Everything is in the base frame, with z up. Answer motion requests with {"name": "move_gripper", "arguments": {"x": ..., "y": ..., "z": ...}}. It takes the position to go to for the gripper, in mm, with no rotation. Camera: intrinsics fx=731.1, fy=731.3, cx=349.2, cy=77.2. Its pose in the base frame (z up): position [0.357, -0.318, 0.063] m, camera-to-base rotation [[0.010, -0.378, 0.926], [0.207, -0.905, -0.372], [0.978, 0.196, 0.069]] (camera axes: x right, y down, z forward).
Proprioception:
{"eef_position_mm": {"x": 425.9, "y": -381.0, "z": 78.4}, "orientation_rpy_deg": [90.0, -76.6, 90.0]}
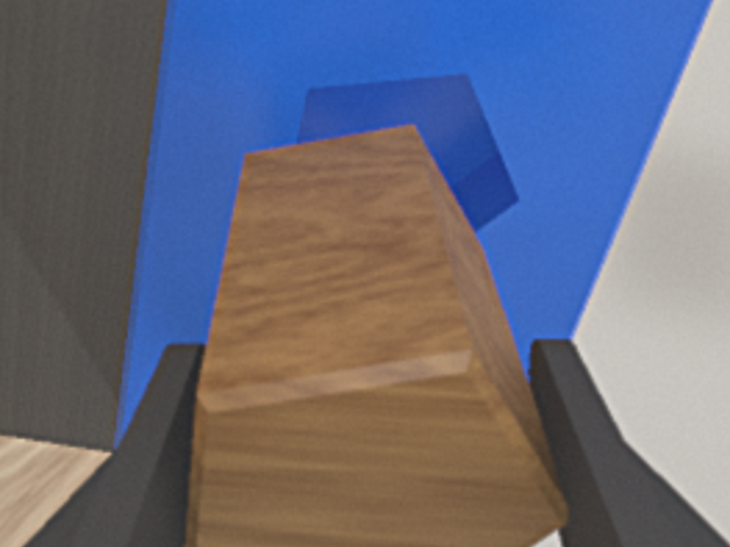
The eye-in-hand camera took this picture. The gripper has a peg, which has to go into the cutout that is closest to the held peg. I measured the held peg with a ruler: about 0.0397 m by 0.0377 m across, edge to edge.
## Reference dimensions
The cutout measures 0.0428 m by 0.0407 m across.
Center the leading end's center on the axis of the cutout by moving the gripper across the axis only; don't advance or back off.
{"name": "move_gripper", "arguments": {"x": 425.9, "y": -379.4, "z": 86.3}}
